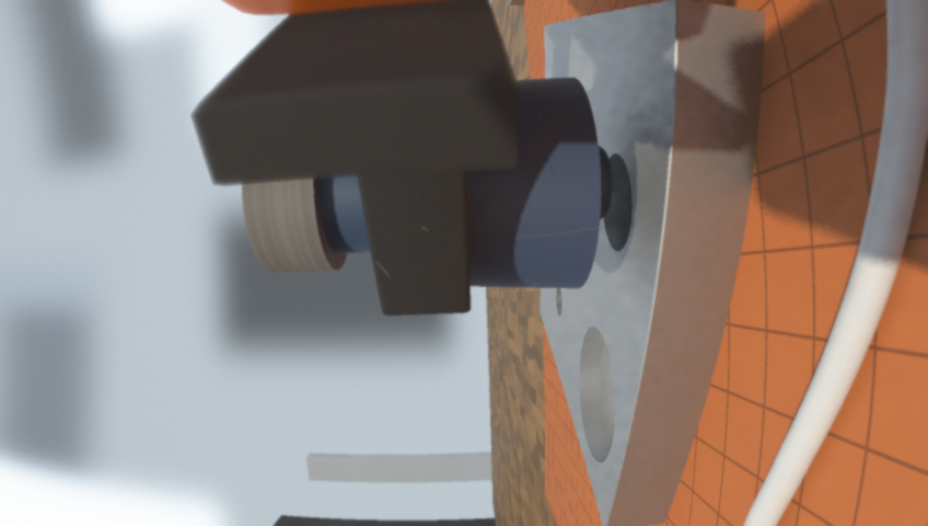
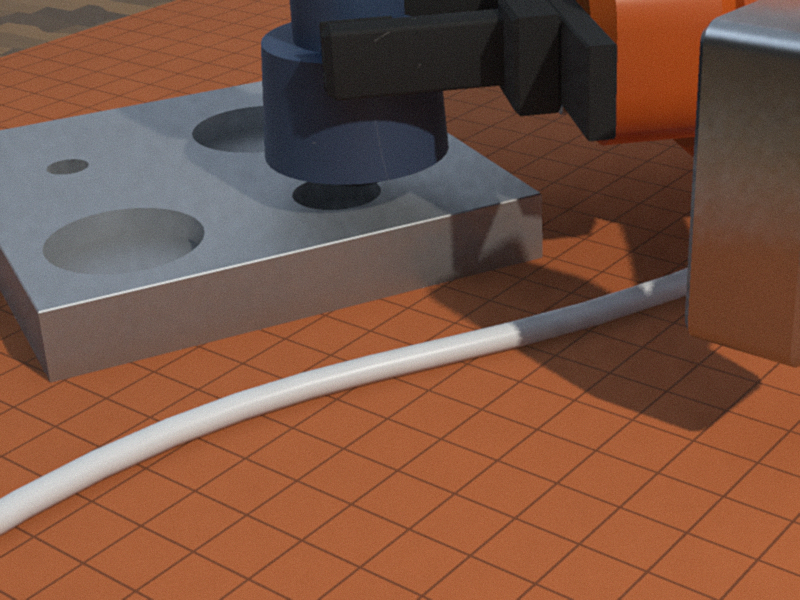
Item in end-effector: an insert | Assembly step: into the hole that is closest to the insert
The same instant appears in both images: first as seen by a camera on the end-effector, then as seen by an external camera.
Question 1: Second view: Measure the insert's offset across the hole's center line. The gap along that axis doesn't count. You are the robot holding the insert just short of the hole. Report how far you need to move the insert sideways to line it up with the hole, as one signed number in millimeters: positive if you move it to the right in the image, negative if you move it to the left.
-5 mm
